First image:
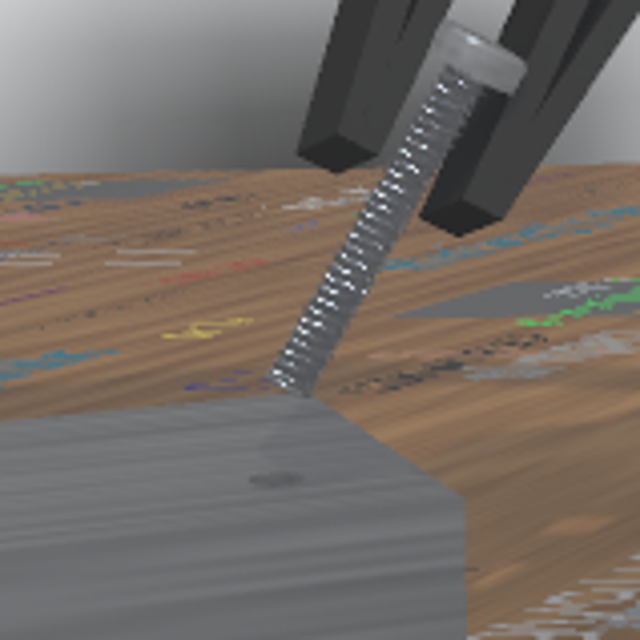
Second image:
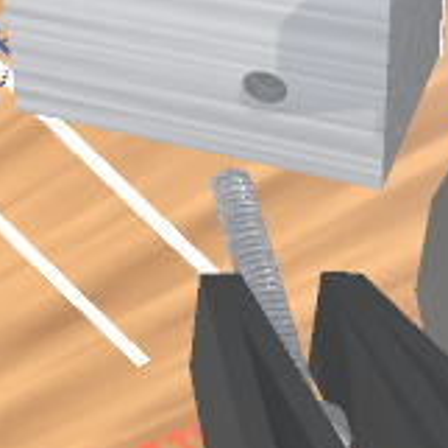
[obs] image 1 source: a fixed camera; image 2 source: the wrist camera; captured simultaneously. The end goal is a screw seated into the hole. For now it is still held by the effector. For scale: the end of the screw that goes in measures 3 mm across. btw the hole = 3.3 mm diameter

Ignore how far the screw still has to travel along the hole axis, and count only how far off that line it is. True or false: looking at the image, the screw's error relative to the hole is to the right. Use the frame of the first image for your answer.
True

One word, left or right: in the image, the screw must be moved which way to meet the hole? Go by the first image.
left

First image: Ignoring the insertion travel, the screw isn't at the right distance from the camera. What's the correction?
Move it farther from the camera.

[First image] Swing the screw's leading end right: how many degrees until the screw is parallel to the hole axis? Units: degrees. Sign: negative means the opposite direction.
+29.7

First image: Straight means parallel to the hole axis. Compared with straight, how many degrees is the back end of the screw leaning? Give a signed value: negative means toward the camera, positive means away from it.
+4.1°

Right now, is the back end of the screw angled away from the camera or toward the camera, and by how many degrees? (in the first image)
Away from the camera, 4.1 degrees
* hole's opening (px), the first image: (276, 478)
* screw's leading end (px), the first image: (286, 386)
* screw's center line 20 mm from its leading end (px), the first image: (455, 92)
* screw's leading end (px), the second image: (229, 179)
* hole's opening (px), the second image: (264, 87)
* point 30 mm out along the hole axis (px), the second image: (123, 375)
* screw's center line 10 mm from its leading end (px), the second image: (260, 286)
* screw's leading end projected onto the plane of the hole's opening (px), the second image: (258, 121)
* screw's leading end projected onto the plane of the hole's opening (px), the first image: (289, 495)

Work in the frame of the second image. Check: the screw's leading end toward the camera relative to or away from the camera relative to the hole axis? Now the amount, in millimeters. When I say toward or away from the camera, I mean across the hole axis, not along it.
away, 4 mm

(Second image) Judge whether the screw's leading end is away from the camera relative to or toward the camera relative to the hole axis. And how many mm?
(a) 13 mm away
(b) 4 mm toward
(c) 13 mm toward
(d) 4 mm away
d

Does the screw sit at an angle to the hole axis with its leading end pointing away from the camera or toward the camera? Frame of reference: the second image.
away

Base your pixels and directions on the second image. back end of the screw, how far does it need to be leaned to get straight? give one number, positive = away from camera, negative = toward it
+3.4°
